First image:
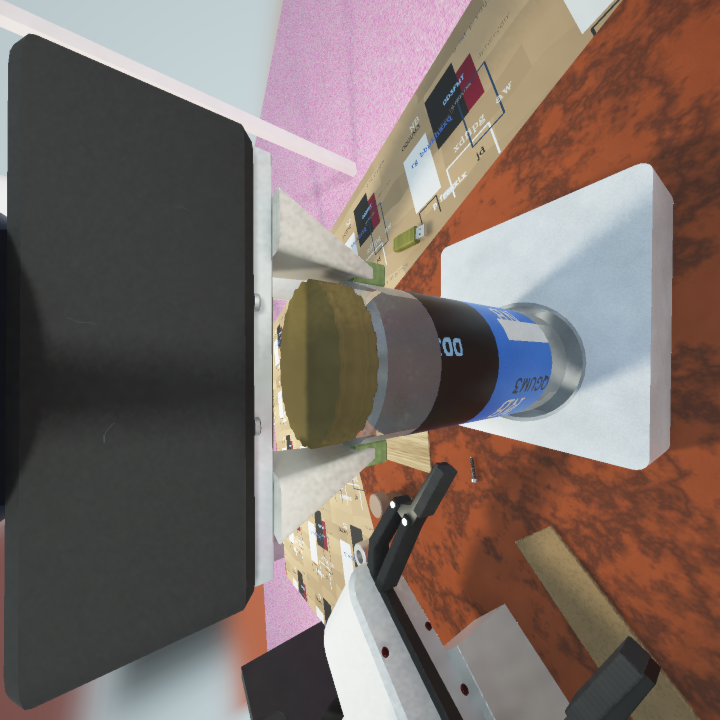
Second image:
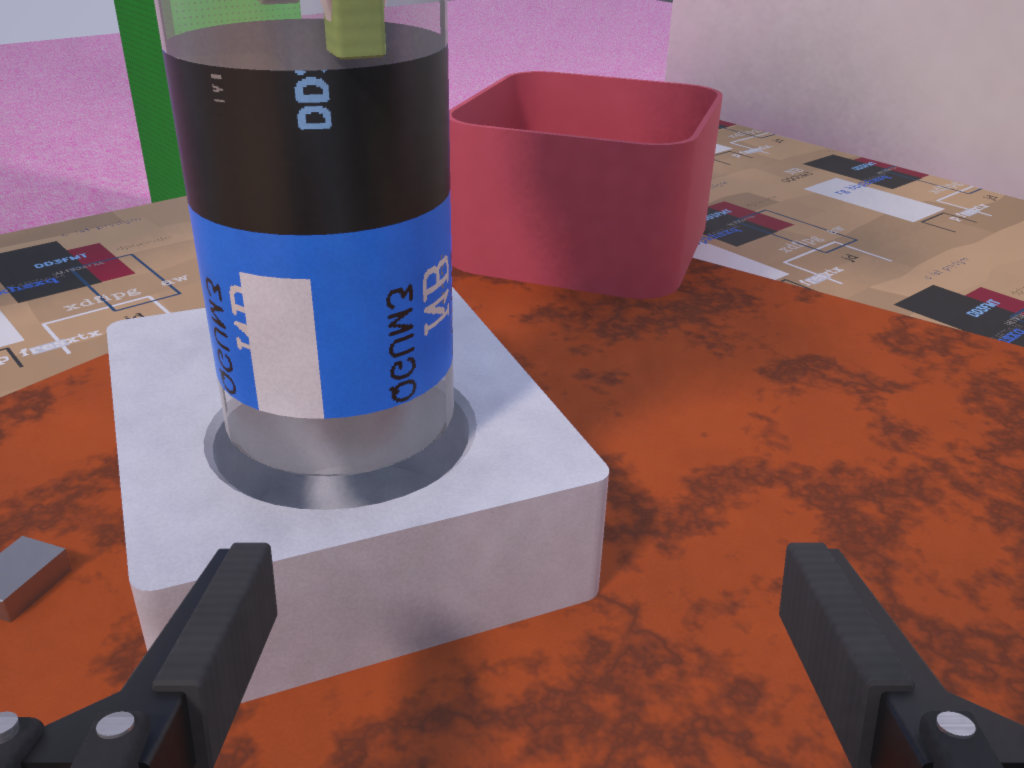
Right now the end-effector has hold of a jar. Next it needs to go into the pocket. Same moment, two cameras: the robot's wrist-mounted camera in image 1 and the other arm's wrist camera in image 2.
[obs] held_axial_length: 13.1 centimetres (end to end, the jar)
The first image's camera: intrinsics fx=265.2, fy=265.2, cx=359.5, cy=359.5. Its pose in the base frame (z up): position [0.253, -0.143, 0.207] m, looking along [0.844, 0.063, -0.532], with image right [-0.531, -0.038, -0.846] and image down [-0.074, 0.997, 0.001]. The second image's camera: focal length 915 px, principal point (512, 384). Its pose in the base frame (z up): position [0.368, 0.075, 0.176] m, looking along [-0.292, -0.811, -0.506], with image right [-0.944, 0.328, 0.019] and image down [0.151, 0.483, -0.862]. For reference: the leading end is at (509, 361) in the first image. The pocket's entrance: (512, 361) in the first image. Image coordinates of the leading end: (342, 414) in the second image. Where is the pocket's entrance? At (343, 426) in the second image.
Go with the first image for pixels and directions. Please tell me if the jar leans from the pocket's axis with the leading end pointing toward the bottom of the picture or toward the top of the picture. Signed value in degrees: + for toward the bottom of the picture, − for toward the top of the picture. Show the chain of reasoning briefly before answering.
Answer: Leading end at (509, 361)
50 mm back along its center line: (455, 362)
If it were straight, that would be at (455, 362)
The difference has a component of 0.0 px toward the top of the picture
At about 1.97 px/mm, that's 0.0 / 1.97 = 0.0 mm
Its tail end leans asin(0.0 / 50) = 0° that way
Answer: 0
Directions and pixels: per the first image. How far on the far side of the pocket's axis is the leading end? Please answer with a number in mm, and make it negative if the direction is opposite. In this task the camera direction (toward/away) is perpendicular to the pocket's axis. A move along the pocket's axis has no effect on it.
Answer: 0.0
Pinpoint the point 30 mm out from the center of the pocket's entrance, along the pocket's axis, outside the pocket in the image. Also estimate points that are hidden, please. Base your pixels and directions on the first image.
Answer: (483, 362)
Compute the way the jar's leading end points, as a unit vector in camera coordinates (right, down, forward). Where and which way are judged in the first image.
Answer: [0.85, 0.00, 0.53]
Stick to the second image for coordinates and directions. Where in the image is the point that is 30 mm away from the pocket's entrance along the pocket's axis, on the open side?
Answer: (334, 327)
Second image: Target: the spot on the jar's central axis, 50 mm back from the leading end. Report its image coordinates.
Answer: (326, 238)
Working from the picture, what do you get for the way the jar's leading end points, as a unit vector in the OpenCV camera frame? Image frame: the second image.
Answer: [-0.02, 0.86, 0.51]
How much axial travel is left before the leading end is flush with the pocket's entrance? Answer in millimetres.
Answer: 3.8 mm
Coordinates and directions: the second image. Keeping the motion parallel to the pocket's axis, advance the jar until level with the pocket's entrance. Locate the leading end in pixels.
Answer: (343, 426)
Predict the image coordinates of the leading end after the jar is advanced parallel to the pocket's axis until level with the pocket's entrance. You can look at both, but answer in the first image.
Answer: (512, 361)
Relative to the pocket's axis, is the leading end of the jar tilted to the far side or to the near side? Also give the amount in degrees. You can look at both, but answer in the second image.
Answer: 0 degrees
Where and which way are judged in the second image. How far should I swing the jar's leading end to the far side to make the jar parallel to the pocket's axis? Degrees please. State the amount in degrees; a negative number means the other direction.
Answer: 0
